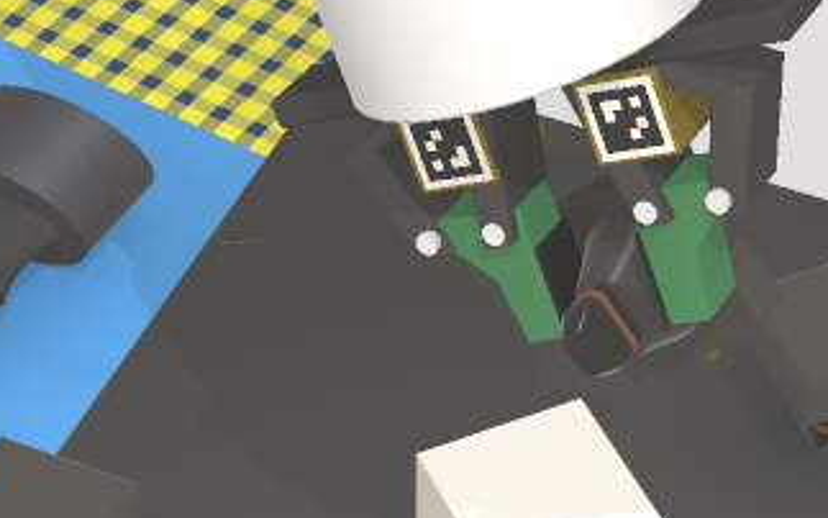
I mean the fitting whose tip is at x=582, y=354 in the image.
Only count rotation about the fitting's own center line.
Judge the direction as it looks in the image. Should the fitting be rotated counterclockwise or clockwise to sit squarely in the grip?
clockwise

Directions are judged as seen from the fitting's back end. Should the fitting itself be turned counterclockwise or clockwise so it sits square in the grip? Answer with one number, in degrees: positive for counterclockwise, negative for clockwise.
+17

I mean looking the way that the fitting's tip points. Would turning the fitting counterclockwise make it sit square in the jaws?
yes
